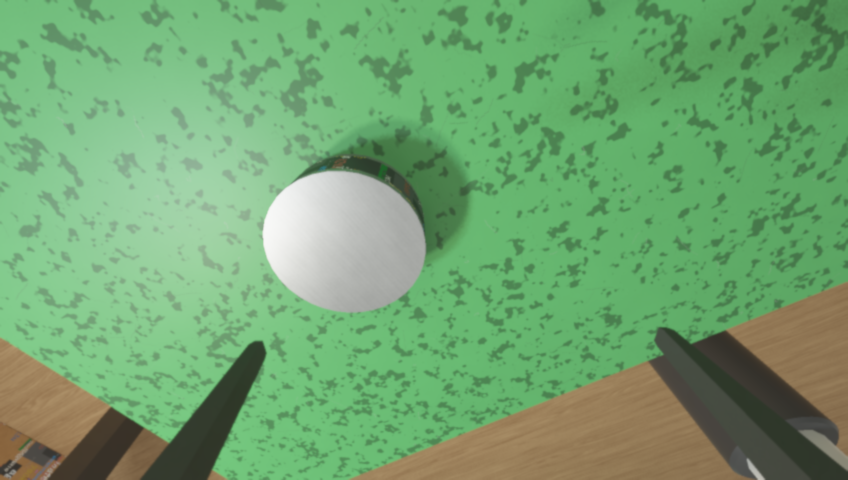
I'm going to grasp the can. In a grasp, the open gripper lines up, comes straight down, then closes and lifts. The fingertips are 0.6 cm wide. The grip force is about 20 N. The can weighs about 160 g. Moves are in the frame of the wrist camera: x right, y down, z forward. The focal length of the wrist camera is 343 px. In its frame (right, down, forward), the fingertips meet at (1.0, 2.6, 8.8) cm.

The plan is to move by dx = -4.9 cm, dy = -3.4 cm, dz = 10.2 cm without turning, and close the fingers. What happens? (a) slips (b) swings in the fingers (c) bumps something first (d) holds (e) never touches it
d

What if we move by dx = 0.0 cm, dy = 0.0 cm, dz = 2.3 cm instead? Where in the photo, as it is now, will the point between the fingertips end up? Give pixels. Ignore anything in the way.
(453, 319)

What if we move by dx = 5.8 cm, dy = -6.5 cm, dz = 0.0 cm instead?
(687, 87)
